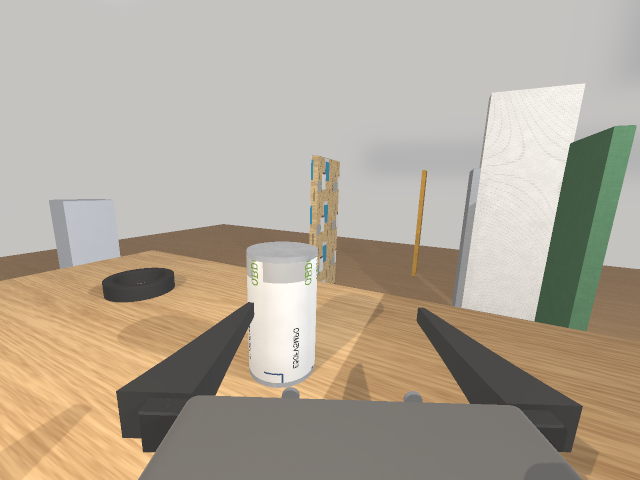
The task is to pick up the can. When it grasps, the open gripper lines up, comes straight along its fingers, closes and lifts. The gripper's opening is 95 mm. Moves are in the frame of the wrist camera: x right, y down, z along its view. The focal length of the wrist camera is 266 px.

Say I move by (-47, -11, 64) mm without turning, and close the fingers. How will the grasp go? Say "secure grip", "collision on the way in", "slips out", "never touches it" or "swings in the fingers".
never touches it

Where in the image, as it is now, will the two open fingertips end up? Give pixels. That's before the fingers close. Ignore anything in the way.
(215, 275) and (331, 278)
